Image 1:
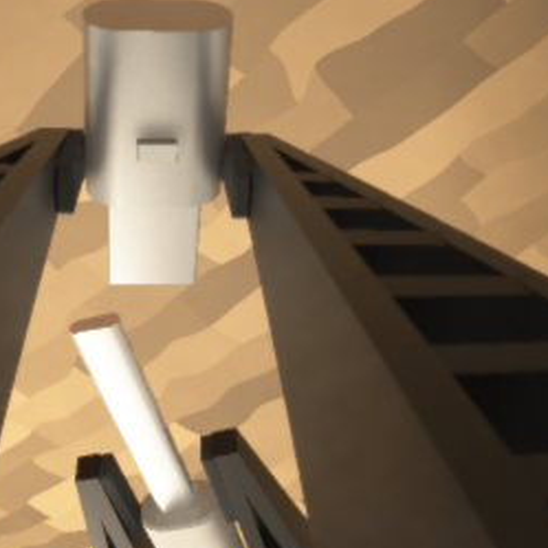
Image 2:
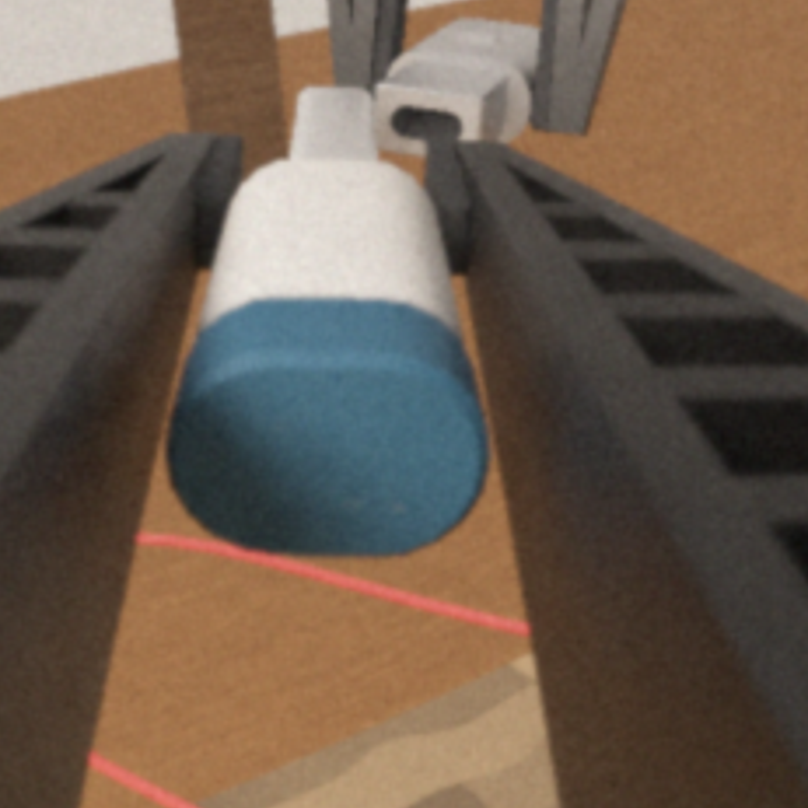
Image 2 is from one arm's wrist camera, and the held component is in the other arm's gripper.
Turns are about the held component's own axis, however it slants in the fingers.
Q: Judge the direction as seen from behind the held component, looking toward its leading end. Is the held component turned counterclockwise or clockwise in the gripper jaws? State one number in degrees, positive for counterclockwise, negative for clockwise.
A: +3
